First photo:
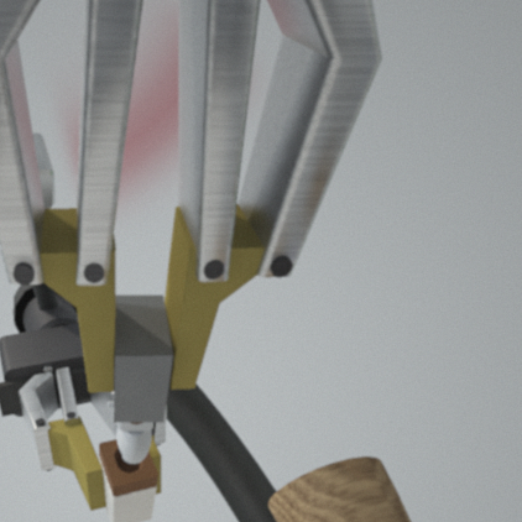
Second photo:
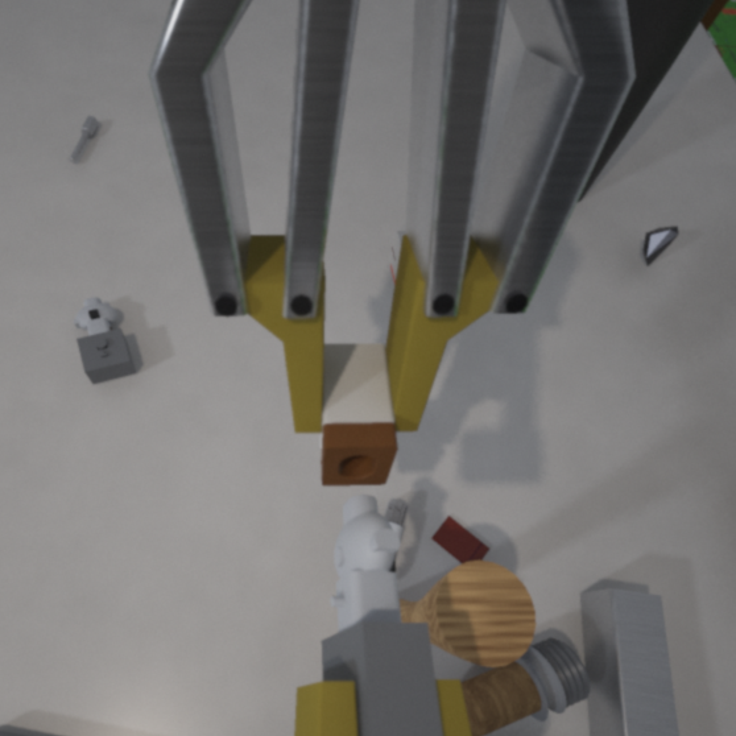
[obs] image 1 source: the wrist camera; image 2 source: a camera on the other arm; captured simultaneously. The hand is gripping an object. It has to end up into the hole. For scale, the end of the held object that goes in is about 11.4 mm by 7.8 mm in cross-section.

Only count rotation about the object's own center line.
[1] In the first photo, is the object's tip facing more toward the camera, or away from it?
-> Away
